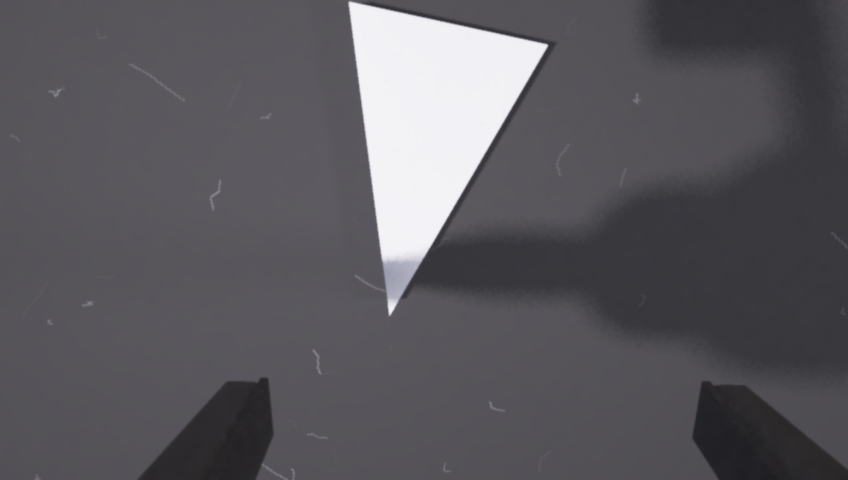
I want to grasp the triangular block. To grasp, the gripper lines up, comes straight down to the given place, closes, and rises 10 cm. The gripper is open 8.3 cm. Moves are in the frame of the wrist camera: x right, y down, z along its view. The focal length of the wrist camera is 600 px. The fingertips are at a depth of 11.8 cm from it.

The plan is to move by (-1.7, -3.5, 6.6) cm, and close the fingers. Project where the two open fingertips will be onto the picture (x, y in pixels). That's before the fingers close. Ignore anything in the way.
(272, 231) and (543, 232)

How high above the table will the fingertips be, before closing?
0.2 cm

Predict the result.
It's held firmly, and lifts cleanly.

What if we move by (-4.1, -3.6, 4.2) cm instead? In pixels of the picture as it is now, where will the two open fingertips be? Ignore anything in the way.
(158, 226) and (470, 227)

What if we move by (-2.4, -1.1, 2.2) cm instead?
(194, 332) and (551, 334)

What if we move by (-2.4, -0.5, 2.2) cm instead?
(193, 360) and (549, 362)

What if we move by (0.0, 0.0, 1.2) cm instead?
(285, 390) and (669, 393)

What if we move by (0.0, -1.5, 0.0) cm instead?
(271, 331) and (695, 334)

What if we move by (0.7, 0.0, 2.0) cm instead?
(325, 382) and (689, 385)

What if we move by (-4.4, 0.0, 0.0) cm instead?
(46, 405) and (468, 409)
